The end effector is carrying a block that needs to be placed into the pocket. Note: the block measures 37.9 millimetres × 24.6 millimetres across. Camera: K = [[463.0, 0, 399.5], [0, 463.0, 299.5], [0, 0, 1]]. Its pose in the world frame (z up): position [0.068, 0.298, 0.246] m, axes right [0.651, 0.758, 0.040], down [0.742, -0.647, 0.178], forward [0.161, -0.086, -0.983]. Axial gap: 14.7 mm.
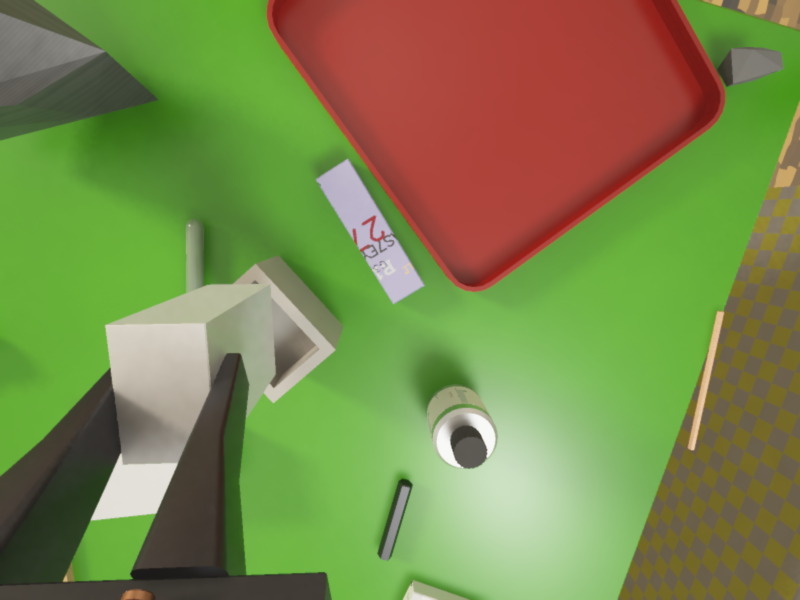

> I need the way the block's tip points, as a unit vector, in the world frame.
[0.00, 0.00, -1.00]
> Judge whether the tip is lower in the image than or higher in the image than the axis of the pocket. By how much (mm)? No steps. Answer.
Higher, 6.1 mm
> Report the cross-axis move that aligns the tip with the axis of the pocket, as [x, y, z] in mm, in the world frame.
[7.8, -0.2, 0.0]
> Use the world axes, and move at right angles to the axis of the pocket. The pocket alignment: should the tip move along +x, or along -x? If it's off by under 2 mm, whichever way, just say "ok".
+x
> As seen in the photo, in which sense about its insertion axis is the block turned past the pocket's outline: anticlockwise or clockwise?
clockwise
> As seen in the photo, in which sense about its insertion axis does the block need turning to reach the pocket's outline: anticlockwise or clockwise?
anticlockwise
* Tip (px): (242, 330)
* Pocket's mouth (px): (264, 335)
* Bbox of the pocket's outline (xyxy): [208, 279, 319, 388]
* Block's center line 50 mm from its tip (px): (194, 369)
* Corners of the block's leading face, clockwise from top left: (208, 284), (270, 283), (275, 373), (215, 375)
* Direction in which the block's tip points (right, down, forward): [-0.04, -0.18, 0.98]
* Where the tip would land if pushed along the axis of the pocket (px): (252, 322)
